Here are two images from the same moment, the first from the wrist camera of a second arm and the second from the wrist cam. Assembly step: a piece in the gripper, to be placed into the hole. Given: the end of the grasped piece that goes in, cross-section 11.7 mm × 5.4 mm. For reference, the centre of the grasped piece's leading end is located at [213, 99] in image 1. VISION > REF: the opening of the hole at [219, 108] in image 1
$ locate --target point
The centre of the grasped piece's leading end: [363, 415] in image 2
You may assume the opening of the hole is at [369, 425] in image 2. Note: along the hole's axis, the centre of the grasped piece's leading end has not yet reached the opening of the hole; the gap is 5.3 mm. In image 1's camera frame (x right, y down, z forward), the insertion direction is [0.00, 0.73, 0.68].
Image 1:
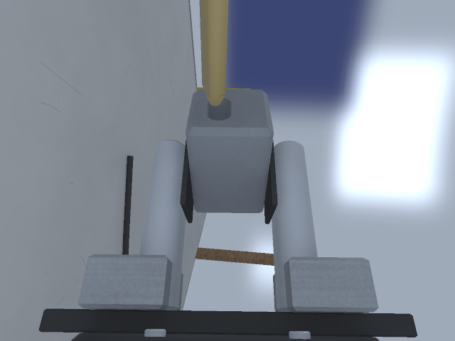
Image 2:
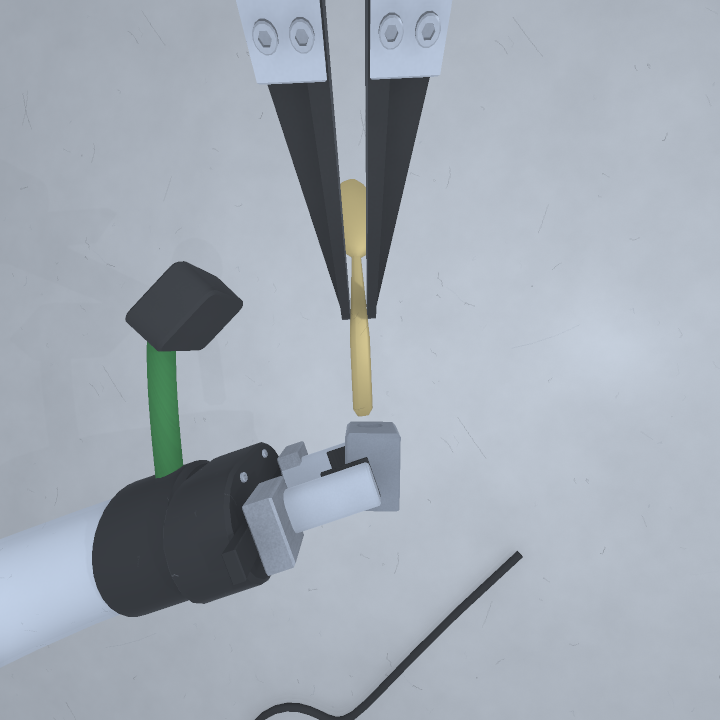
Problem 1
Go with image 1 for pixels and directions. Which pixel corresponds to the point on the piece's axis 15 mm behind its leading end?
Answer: [213, 54]

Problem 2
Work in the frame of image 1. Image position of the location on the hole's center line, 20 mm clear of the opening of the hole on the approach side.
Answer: [218, 49]

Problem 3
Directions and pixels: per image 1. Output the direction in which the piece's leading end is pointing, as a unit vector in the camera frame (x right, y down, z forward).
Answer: [-0.03, 0.69, 0.72]

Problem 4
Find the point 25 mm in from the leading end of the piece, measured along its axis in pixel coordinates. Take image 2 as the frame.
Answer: [361, 372]

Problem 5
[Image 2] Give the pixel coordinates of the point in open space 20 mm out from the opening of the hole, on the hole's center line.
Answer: [370, 390]

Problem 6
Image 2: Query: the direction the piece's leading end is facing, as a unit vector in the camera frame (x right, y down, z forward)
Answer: [0.04, 1.00, 0.08]

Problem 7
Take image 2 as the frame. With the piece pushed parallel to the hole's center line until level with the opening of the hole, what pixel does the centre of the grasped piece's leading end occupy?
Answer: [363, 424]

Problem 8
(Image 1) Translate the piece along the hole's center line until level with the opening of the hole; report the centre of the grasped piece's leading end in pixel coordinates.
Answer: [213, 114]

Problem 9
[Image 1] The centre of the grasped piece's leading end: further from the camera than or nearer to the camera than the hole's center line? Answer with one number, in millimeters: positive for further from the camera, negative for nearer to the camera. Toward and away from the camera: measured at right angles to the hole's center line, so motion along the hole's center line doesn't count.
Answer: -3.6

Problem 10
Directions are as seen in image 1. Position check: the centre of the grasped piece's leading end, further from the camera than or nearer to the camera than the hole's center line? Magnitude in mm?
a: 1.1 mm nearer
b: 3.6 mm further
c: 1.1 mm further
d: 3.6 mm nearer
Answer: d

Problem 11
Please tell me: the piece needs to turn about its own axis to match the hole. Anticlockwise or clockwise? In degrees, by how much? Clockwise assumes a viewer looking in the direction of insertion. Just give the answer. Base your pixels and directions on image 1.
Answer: clockwise, 20°

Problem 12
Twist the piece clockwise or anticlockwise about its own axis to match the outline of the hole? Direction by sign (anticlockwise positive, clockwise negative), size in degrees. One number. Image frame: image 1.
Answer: -20

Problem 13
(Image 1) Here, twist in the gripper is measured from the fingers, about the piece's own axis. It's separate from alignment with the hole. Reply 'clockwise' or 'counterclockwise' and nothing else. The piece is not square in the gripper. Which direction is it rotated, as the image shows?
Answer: counterclockwise

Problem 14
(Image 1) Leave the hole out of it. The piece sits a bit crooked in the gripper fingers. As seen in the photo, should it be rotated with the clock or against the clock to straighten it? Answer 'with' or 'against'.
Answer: with

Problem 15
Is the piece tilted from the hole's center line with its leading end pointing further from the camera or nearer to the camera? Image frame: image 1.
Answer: further

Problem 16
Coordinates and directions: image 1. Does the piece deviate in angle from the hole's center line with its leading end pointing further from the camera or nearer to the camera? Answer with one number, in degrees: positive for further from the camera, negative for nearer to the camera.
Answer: 3

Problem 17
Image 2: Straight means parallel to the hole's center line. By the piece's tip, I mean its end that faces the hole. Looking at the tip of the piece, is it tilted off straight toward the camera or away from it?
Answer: Away
